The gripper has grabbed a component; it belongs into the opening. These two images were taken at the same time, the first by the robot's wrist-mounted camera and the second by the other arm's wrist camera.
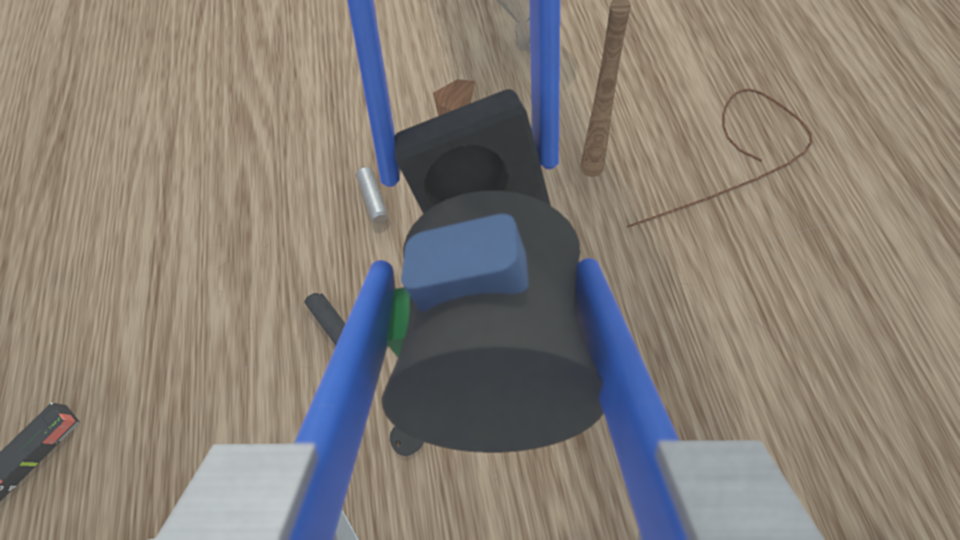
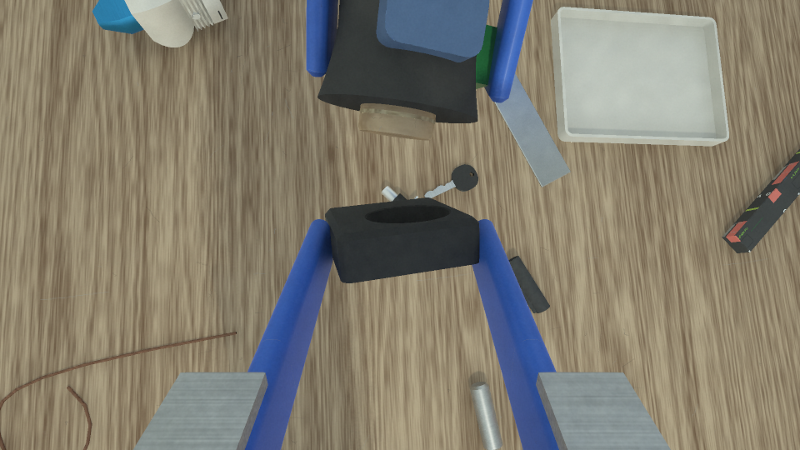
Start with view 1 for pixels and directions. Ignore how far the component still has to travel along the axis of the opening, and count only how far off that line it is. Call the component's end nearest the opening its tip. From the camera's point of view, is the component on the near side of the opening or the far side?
The far side.
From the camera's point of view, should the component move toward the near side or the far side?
Toward the near side.
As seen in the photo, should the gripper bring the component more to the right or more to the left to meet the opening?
It should bring it more to the left.
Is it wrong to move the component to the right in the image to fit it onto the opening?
Yes
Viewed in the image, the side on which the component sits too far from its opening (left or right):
Right
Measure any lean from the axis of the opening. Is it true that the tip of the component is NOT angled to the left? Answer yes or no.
yes
